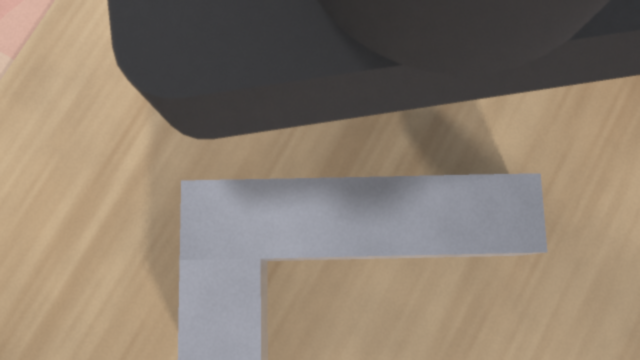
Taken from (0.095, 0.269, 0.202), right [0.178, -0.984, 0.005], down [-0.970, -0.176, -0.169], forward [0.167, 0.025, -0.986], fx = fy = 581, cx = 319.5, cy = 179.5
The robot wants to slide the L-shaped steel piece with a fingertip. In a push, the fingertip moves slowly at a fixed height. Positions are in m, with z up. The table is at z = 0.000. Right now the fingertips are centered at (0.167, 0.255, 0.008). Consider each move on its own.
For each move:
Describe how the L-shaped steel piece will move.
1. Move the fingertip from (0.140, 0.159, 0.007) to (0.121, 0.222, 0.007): It slides along with almost no turn.
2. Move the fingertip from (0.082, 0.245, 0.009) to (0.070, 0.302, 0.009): It slides, and turns clockwise by about 20° (seen from above).
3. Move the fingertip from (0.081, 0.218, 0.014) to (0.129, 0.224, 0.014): It slides, and turns counterclockwise by about 20° (seen from above).
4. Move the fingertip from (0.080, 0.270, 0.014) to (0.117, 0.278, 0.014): It slides, and turns clockwise by about 15° (seen from above).
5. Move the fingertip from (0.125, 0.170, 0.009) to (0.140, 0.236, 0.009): It slides, and turns counterclockwise by about 15° (seen from above).
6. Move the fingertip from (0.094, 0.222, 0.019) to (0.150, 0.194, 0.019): It slides, and turns counterclockwise by about 15° (seen from above).
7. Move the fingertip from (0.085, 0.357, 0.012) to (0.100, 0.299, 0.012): It slides along with almost no turn.
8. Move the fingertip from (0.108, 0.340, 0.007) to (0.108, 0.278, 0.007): It slides along with almost no turn.
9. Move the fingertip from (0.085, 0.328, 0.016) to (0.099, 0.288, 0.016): It slides along with almost no turn.
